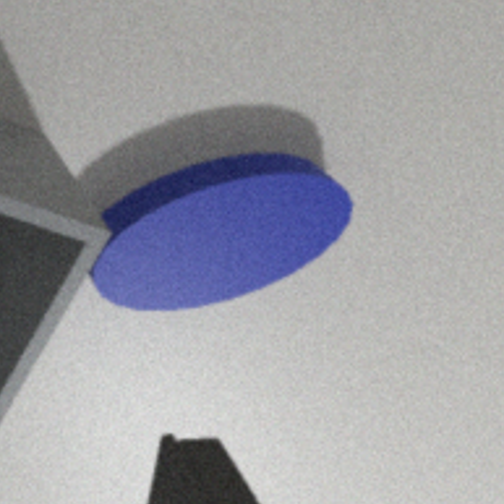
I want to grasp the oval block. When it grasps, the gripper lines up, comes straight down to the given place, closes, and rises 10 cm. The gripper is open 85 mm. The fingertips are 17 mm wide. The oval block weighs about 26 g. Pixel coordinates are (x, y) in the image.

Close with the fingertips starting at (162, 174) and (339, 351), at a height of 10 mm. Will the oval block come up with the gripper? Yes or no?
Yes
